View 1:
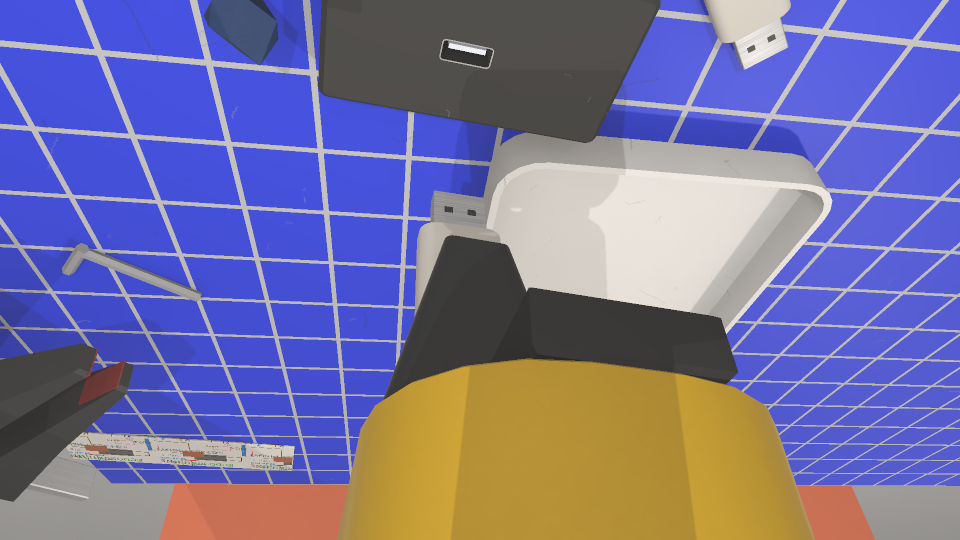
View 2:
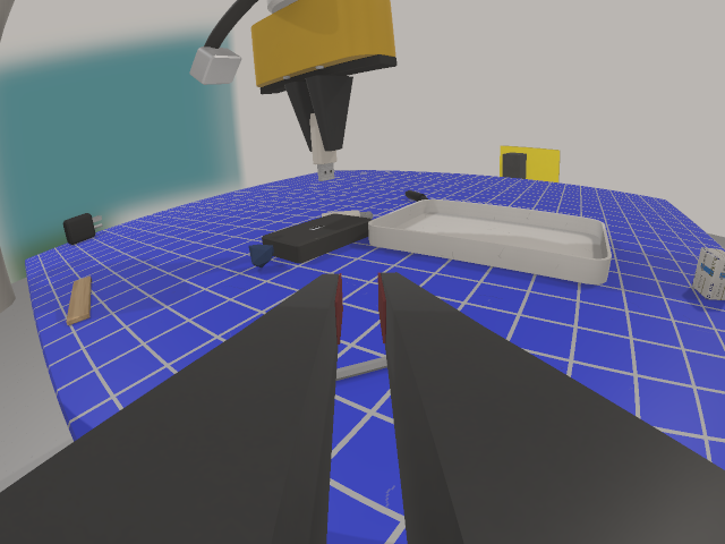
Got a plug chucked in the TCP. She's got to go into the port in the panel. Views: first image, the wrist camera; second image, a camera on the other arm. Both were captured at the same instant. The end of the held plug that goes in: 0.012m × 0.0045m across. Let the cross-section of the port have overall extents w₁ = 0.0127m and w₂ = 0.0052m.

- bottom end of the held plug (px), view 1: [457, 200]
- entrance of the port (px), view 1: [466, 54]
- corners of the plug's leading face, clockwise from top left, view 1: [434, 189], [484, 197], [480, 210], [430, 203]
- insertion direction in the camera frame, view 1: [-0.04, -0.78, 0.63]
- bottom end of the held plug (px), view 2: [326, 179]
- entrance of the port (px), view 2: [316, 227]
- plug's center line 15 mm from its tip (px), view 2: [324, 159]
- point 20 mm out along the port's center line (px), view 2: [313, 202]
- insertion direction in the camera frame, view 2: [0.06, 0.92, 0.38]
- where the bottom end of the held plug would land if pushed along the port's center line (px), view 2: [330, 230]
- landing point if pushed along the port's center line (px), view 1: [454, 105]
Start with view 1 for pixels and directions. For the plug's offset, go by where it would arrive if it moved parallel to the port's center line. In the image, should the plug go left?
No
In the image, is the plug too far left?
Yes
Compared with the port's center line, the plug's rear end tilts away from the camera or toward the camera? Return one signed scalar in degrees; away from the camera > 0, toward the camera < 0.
0
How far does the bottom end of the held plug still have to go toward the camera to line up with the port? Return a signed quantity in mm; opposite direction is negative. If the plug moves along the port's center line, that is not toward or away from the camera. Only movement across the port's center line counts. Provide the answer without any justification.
15
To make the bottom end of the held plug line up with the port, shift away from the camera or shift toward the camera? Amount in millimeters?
toward, 15 mm
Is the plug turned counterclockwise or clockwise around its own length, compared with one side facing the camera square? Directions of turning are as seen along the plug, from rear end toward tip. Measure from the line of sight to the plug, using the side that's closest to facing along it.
clockwise
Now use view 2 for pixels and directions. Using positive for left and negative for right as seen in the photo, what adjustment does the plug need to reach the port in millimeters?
+11 mm
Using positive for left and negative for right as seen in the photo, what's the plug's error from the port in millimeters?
-11 mm
